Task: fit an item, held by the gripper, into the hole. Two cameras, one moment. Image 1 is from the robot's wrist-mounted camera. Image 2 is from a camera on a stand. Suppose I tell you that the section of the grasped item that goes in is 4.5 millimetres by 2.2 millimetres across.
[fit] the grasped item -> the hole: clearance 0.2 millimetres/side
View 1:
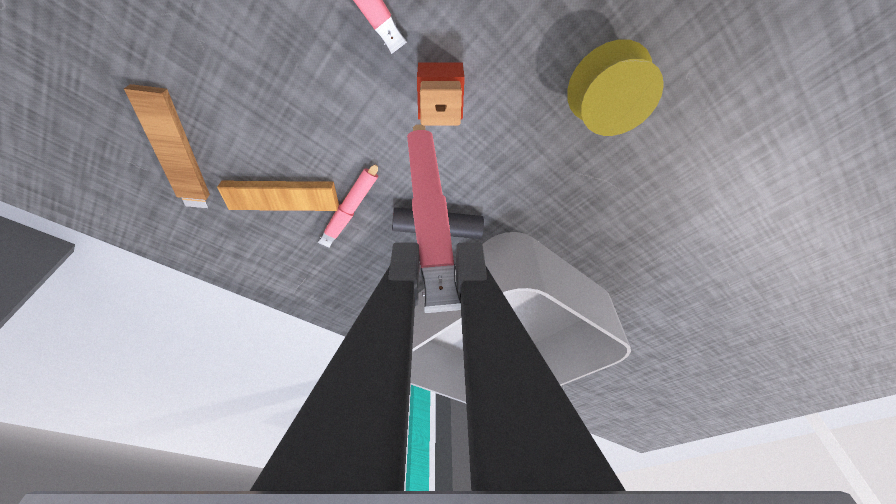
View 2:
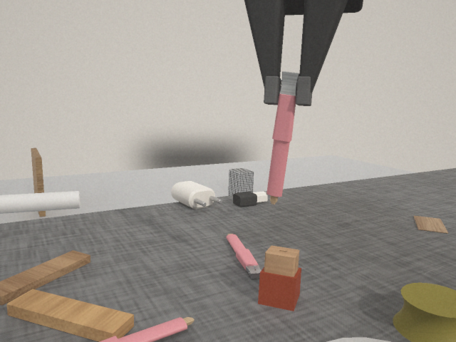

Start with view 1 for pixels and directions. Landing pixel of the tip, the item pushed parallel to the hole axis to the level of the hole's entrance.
(421, 101)
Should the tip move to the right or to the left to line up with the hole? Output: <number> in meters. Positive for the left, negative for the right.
-0.008
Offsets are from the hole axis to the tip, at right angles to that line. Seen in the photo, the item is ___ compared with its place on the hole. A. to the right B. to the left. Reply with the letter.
B
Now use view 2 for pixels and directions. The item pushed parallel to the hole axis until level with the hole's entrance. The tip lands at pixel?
(269, 247)
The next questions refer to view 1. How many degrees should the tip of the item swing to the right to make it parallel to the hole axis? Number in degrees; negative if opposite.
7.0
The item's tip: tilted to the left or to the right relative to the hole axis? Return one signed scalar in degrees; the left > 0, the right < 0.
7.0
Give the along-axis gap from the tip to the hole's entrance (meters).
0.026
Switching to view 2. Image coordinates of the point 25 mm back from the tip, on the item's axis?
(278, 163)
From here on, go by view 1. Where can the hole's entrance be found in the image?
(440, 108)
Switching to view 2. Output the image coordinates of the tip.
(272, 203)
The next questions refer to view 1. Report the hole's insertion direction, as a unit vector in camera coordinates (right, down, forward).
[0.00, -0.66, 0.75]
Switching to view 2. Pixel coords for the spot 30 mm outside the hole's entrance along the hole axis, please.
(286, 199)
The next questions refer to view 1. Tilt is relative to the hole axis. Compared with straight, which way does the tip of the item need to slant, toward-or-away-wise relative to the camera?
Away from the camera
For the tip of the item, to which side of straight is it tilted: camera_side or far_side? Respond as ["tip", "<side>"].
["tip", "camera_side"]
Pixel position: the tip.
(418, 125)
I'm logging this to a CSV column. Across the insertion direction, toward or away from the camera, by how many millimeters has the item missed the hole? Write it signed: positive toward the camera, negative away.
2
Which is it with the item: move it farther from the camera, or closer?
Move it farther from the camera, 2 mm.
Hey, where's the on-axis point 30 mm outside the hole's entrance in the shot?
(441, 137)
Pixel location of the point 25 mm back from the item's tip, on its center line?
(424, 171)
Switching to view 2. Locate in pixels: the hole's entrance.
(282, 250)
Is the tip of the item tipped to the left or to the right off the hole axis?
Left
